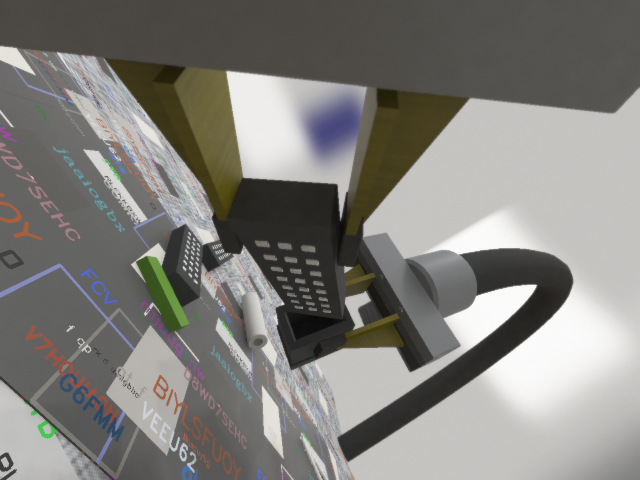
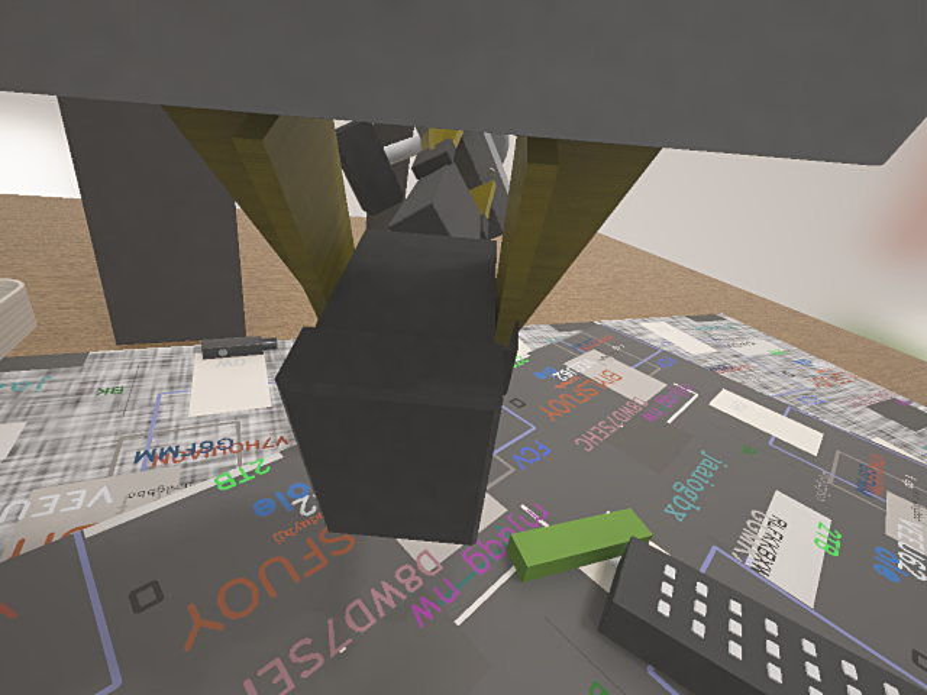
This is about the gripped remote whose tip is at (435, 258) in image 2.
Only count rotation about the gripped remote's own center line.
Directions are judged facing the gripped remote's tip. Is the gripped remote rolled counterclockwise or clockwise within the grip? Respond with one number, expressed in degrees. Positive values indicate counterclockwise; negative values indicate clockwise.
4

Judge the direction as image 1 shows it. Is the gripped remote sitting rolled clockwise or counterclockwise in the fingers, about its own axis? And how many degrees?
4 degrees clockwise
